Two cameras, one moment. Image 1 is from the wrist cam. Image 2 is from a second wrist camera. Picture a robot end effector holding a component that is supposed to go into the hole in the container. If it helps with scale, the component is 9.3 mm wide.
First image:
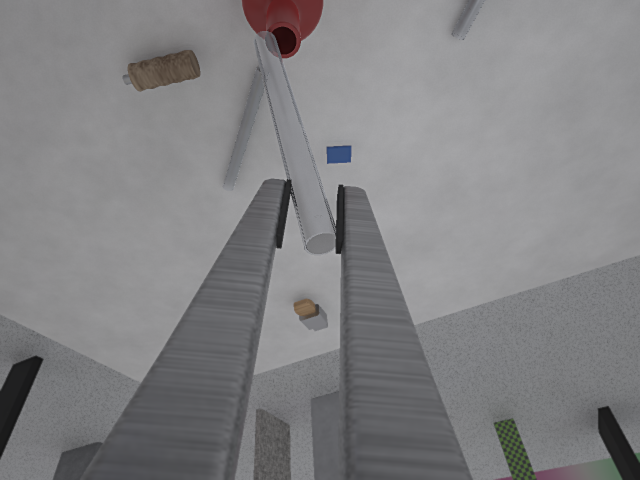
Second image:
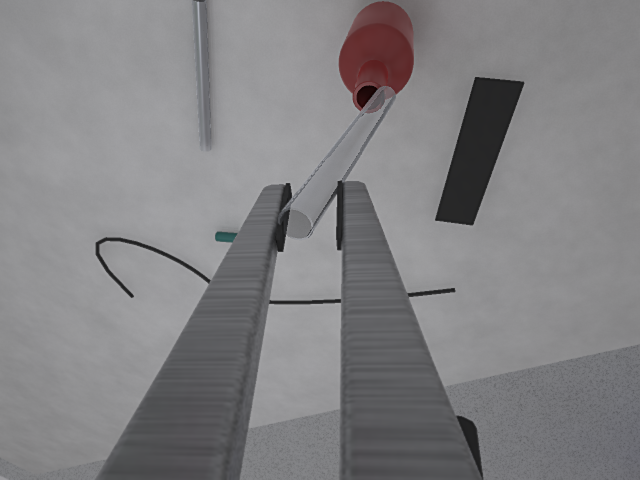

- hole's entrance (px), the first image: (283, 41)
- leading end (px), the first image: (265, 42)
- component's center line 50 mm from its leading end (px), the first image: (285, 113)
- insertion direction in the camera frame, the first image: [-0.06, -0.72, 0.69]
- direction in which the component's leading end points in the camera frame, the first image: [-0.22, -0.77, 0.61]
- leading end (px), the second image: (385, 96)
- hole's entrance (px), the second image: (368, 97)
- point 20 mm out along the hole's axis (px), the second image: (365, 115)
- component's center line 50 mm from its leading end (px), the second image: (356, 138)
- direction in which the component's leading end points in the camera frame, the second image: [0.32, -0.56, 0.77]
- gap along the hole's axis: 1.0 mm
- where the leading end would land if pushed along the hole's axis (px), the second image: (385, 96)
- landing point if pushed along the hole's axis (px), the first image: (265, 41)
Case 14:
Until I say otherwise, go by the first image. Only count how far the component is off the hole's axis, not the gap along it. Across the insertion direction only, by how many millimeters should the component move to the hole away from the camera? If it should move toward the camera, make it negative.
-0.9 mm
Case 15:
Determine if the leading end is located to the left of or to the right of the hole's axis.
left
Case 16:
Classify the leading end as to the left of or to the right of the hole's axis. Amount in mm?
left, 7.3 mm
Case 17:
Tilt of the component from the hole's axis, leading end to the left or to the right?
left
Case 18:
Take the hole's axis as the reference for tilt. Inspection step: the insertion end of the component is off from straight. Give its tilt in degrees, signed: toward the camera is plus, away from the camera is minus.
4°
